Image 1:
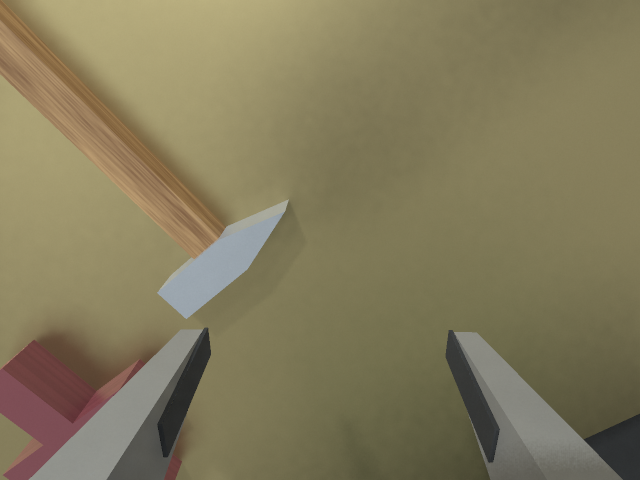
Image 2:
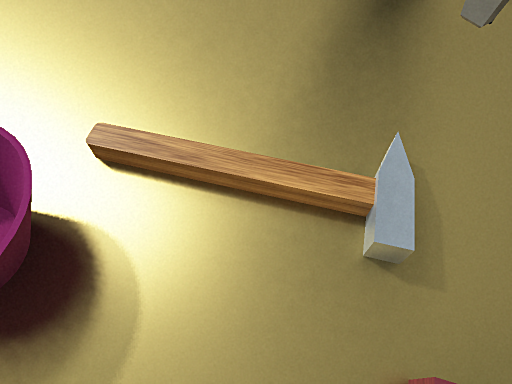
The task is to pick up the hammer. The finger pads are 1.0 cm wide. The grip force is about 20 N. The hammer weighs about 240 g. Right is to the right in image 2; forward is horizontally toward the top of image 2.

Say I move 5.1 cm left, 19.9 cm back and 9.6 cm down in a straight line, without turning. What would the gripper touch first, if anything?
The cross-shaped piece
